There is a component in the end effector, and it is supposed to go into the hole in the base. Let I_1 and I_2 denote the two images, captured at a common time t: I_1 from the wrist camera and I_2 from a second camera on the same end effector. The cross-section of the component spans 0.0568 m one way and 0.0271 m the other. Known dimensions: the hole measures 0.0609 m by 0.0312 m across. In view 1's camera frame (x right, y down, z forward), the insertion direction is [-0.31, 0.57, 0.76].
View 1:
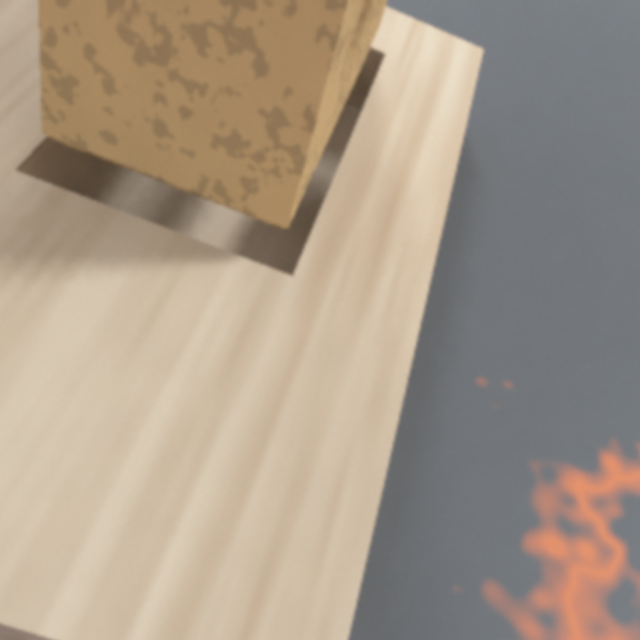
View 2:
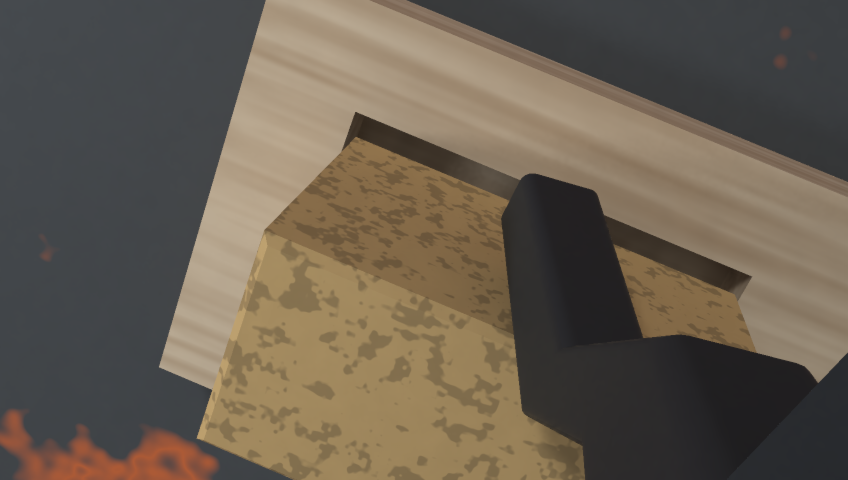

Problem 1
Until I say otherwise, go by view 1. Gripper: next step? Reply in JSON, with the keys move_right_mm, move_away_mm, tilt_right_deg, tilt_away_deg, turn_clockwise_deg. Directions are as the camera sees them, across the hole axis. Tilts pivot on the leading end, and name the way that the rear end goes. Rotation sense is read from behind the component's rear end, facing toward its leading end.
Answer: {"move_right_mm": 0.0, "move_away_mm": -0.2, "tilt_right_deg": 0, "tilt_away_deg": 0, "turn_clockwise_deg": 0}

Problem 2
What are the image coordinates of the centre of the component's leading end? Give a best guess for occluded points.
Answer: (241, 77)

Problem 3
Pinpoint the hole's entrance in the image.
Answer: (237, 100)

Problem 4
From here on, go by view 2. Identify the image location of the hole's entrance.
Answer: (510, 285)

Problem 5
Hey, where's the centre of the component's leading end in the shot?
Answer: (507, 293)

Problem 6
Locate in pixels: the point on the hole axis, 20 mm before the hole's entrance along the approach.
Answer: (498, 347)

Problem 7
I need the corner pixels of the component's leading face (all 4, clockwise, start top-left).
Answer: (361, 144), (723, 294), (644, 433), (308, 292)

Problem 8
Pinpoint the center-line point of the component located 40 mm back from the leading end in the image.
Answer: (476, 448)

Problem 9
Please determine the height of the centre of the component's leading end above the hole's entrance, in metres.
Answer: 0.003 m

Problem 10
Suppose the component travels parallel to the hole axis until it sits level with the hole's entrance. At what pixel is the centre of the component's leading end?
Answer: (509, 285)

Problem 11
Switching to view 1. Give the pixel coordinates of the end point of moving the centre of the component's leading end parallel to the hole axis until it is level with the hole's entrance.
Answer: (237, 99)
